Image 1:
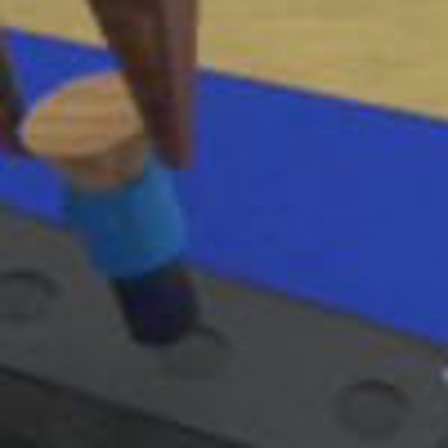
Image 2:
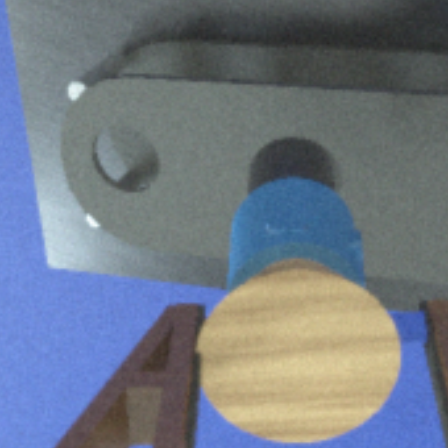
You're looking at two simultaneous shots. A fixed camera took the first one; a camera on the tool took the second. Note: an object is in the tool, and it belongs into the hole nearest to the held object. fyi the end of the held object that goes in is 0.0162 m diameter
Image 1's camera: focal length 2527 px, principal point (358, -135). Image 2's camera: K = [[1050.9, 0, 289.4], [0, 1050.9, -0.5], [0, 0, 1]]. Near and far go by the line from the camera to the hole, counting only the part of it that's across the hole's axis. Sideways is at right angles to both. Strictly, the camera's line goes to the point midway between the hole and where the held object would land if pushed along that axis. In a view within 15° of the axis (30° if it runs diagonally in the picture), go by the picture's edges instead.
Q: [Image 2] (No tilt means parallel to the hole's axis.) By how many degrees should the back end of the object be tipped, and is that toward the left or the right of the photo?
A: 16°, toward the left.

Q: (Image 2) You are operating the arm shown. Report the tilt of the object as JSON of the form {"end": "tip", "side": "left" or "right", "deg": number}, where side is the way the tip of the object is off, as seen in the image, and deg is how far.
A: {"end": "tip", "side": "left", "deg": 16}

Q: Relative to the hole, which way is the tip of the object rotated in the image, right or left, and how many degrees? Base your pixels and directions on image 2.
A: Left, 16 degrees

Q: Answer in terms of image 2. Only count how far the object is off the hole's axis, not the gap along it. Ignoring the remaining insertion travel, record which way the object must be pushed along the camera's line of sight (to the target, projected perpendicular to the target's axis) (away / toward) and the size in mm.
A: Away, 9.3 mm

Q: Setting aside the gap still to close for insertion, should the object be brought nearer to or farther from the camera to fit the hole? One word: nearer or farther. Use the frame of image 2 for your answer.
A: farther

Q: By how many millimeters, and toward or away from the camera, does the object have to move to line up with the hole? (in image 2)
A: 9.3 mm away from the camera.

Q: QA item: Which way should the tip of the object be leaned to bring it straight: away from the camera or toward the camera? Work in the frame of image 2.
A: The tip should be leaned 10° toward the camera.

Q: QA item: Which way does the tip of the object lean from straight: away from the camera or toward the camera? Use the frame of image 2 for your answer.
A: The tip leans 10° away from the camera.

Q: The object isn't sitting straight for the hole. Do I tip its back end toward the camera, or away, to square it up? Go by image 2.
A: Away
